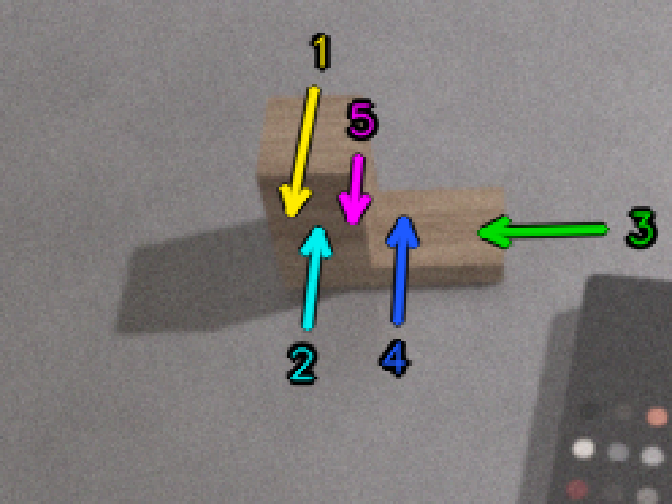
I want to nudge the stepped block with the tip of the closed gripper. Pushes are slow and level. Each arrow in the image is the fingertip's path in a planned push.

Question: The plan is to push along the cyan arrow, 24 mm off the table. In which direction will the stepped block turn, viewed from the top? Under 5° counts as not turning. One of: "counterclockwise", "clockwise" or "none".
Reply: clockwise
